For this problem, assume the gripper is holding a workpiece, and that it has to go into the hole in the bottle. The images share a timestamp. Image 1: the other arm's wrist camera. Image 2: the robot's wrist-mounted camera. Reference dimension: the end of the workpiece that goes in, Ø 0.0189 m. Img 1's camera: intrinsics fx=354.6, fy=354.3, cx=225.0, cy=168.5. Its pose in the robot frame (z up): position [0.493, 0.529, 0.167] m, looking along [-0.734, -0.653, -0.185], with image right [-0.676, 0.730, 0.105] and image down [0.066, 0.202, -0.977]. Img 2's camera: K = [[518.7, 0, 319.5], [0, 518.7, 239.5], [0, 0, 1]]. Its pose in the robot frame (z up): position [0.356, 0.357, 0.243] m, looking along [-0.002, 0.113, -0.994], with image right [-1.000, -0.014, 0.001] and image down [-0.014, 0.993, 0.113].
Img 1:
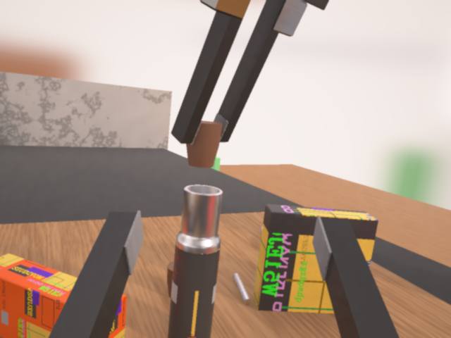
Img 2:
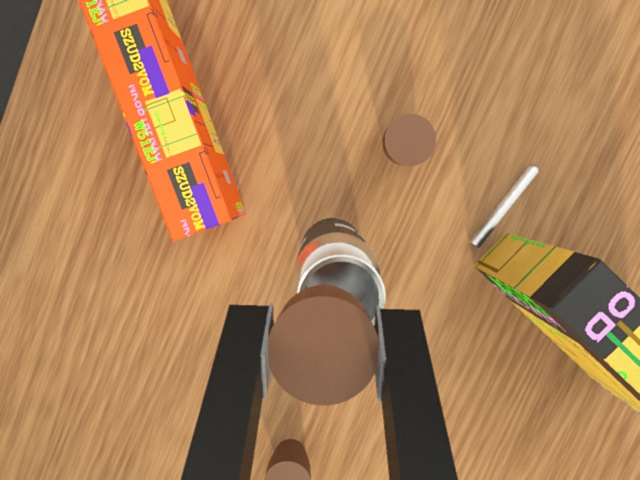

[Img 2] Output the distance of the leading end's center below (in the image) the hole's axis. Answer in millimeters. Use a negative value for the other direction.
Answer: 0.3
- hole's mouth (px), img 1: (203, 189)
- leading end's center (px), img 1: (200, 165)
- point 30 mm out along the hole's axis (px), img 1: (208, 138)
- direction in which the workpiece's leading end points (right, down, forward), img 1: [-0.10, 0.98, 0.20]
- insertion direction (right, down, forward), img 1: [-0.11, 0.98, 0.19]
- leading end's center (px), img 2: (324, 315)
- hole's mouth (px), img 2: (341, 298)
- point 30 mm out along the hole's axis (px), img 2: (347, 333)
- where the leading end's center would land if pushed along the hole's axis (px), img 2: (323, 300)
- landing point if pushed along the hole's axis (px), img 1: (198, 190)
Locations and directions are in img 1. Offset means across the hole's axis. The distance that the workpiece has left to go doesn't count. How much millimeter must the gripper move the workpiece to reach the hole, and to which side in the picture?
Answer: 2.9 mm to the right
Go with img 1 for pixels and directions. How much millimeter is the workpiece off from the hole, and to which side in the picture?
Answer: 2.9 mm to the left
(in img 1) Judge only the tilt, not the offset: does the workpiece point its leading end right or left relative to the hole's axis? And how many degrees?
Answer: right, 1°
